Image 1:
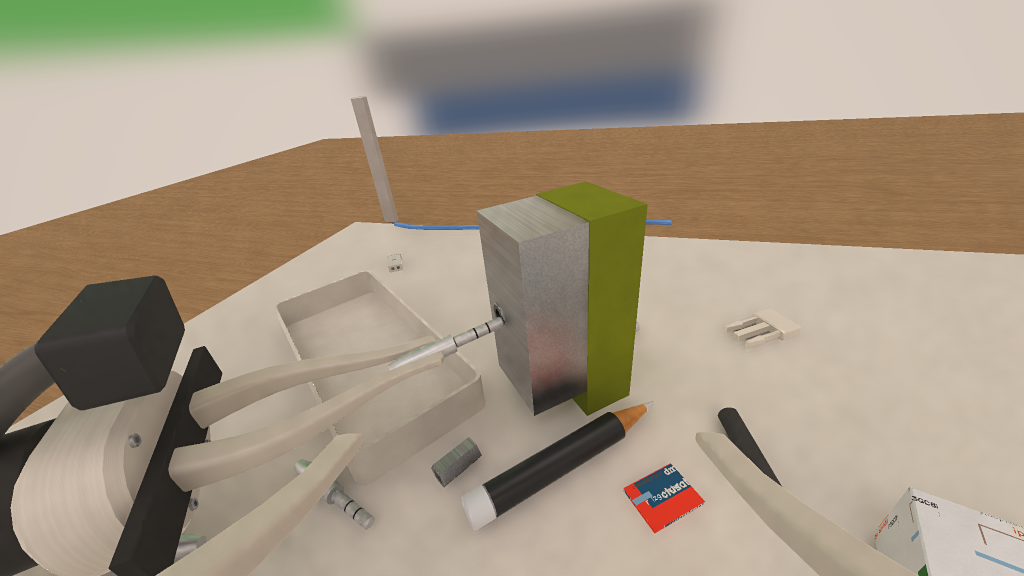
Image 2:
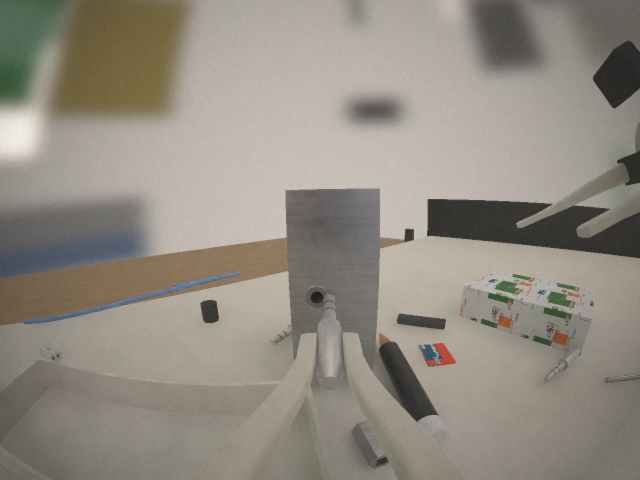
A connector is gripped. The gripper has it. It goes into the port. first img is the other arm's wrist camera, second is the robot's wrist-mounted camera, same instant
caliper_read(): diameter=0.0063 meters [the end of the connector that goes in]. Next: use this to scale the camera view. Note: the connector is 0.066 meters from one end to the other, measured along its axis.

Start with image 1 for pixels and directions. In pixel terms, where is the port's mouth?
(498, 314)
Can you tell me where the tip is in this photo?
(502, 321)
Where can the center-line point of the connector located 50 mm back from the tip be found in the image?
(419, 358)
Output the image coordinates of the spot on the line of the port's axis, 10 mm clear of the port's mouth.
(482, 320)
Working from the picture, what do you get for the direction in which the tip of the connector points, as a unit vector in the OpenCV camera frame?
[0.88, -0.38, 0.29]
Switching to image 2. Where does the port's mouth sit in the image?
(316, 297)
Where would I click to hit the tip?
(329, 298)
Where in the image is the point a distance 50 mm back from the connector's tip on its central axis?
(329, 354)
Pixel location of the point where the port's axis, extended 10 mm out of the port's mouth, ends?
(316, 304)
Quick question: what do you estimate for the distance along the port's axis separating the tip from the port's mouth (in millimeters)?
0.3 mm
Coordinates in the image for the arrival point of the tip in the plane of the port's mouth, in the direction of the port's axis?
(329, 298)
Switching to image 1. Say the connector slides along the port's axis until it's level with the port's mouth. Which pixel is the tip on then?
(502, 320)
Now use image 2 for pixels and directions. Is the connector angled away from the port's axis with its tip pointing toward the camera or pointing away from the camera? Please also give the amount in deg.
Toward, 5°
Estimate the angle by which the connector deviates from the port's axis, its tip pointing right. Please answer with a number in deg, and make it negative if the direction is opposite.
-1
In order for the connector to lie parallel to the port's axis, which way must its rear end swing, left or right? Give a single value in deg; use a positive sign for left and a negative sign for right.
1
